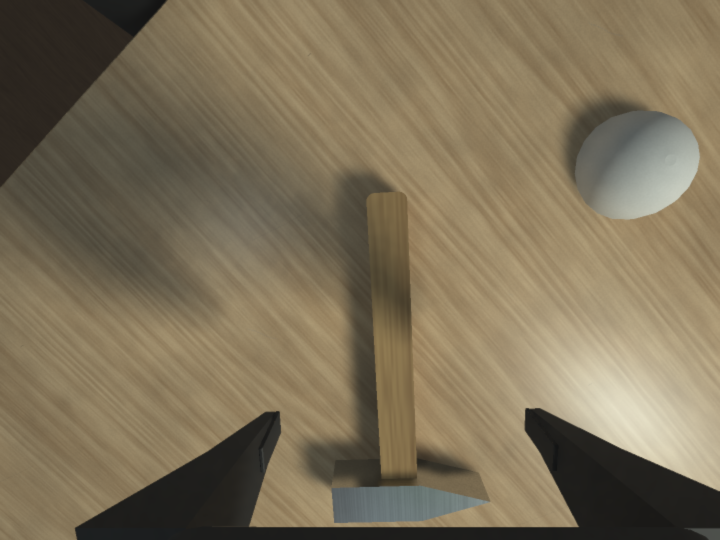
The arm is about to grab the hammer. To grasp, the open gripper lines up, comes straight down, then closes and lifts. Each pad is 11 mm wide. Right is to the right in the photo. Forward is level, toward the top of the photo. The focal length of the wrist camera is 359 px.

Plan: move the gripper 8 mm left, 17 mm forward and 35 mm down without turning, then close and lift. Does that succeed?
No.
